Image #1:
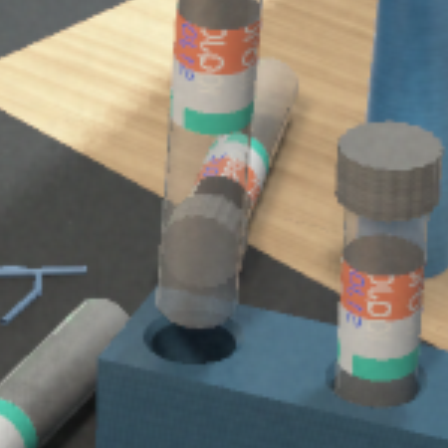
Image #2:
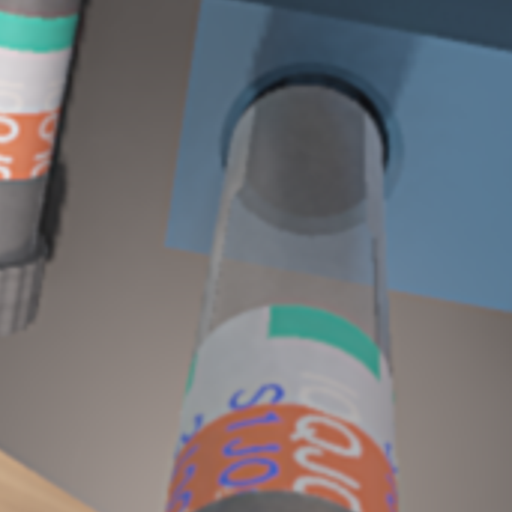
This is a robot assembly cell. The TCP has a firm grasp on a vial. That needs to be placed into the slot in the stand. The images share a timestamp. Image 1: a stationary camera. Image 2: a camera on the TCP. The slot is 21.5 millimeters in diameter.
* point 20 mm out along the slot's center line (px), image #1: (196, 267)
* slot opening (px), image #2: (311, 150)
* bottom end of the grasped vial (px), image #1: (196, 306)
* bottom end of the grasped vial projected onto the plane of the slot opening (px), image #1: (195, 332)
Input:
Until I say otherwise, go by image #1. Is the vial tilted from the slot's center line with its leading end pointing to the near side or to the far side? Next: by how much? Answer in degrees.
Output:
5° to the far side
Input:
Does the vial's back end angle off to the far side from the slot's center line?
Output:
no
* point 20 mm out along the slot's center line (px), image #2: (298, 202)
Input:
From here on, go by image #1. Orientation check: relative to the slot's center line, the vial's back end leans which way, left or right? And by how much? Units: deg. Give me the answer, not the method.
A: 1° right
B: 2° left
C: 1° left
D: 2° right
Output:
D
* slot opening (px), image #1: (194, 336)
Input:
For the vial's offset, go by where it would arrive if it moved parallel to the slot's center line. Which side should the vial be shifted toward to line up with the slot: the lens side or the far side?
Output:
the lens side
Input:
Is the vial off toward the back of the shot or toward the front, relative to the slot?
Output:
Toward the back
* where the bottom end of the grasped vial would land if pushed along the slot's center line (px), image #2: (310, 135)
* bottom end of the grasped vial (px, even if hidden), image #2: (306, 153)
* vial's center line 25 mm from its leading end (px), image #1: (202, 224)
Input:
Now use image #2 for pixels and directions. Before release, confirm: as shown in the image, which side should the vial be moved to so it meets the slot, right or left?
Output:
Right
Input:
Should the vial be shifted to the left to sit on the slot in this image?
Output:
No
